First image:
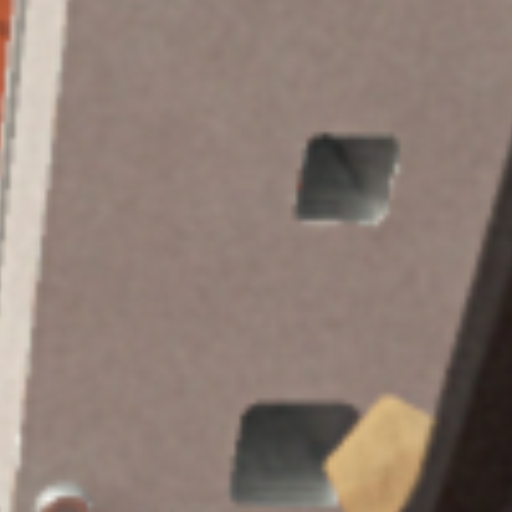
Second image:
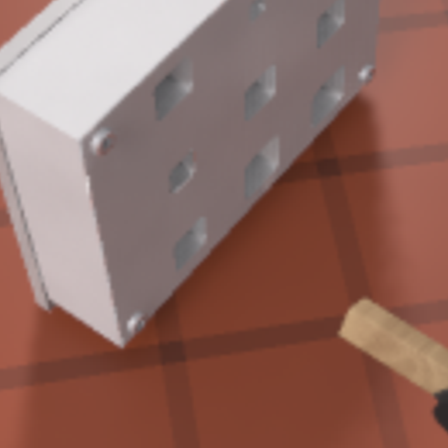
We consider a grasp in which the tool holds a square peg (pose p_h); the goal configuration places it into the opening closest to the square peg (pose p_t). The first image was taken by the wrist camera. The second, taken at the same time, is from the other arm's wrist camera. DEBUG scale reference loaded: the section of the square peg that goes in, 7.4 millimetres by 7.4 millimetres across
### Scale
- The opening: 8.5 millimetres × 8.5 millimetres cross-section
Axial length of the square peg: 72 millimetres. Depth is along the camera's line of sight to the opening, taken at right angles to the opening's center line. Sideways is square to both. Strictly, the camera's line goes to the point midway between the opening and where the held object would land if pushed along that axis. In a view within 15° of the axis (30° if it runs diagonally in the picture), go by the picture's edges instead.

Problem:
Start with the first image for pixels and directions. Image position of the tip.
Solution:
x=392, y=453
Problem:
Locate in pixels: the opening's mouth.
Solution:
x=346, y=179
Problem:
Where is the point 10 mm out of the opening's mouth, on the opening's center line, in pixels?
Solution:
x=371, y=221
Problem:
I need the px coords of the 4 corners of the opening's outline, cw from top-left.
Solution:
x=308, y=134, x=401, y=136, x=384, y=222, x=293, y=221
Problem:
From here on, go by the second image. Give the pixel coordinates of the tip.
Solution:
x=352, y=316
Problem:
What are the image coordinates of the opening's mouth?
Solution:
x=182, y=172
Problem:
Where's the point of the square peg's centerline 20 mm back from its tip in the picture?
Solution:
x=431, y=366
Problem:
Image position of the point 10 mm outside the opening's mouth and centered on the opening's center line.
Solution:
x=217, y=193
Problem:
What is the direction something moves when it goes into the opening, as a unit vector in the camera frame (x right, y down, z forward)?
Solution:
[-0.79, -0.53, 0.31]
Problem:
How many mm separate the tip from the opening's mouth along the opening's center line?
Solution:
52 mm
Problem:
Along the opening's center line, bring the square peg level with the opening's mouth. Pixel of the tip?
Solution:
x=160, y=196
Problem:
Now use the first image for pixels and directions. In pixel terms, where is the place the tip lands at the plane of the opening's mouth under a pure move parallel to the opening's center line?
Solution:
x=258, y=182
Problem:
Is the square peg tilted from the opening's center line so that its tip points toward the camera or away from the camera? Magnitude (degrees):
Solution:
Toward, 0.2°
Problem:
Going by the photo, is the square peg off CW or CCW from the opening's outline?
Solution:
It's off 28.7° CW.
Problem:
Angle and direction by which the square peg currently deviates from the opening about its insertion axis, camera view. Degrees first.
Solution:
28.7° clockwise
